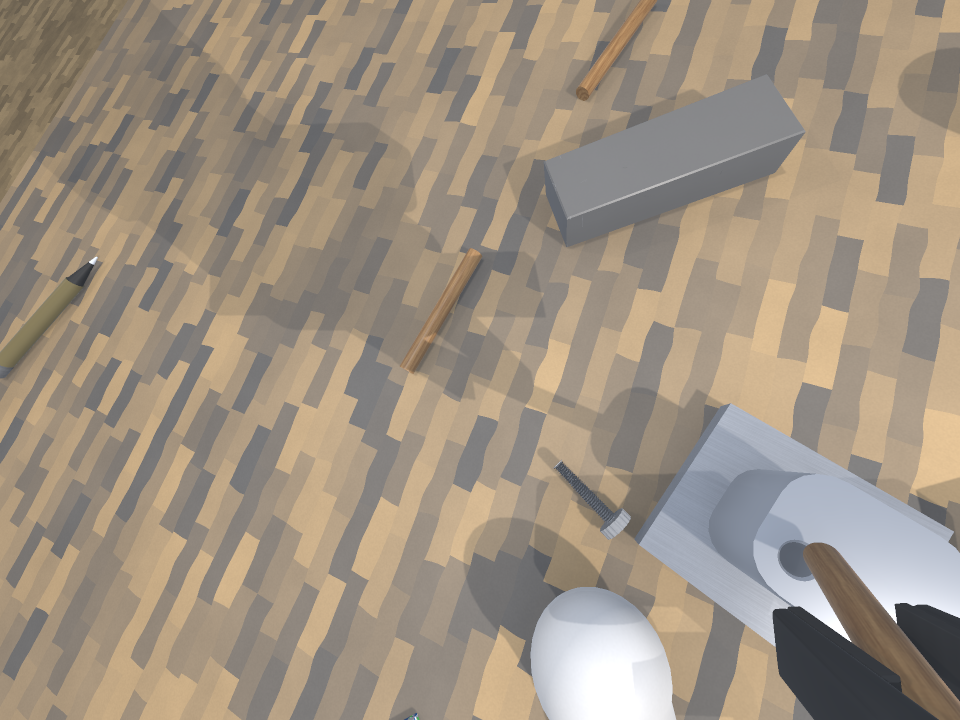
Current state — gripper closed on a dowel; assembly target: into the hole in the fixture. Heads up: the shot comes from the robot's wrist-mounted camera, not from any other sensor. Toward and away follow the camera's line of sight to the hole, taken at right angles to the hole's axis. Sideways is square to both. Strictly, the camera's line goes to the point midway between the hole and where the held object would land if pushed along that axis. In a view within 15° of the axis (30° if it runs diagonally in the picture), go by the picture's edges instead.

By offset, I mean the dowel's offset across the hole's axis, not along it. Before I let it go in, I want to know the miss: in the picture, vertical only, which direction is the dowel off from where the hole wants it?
Up

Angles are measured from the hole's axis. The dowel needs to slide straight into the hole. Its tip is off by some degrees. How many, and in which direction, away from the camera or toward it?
13.5 degrees, away from the camera.

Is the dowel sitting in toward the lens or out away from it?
out

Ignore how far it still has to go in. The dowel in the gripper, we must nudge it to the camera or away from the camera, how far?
To the camera, 2.0 mm.

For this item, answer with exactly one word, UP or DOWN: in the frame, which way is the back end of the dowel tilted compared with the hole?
DOWN

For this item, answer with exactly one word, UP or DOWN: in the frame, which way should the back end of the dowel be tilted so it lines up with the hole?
UP

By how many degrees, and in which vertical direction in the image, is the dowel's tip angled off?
15.7° up
